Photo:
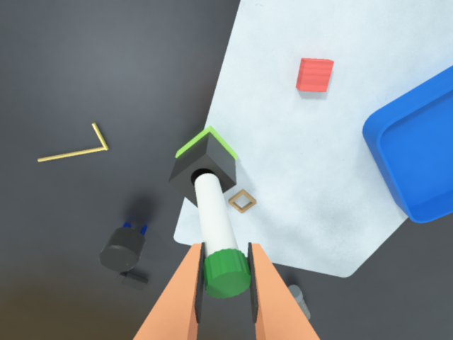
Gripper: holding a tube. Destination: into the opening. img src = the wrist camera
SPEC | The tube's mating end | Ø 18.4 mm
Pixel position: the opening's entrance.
(204, 179)

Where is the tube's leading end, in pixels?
(206, 182)

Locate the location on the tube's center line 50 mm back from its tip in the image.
(218, 234)

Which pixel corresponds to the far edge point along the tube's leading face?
(205, 191)

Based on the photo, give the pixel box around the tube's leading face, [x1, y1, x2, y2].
[196, 173, 217, 191]

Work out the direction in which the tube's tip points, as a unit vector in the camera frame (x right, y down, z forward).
[-0.20, -0.56, 0.80]

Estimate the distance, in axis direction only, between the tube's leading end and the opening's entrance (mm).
4 mm

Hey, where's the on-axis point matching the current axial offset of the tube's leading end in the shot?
(203, 182)

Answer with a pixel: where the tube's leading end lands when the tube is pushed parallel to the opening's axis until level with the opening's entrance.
(207, 179)

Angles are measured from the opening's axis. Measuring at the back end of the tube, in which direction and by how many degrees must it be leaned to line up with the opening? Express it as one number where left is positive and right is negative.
+12°

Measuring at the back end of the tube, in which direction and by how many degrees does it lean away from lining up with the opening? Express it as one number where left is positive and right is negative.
-12°
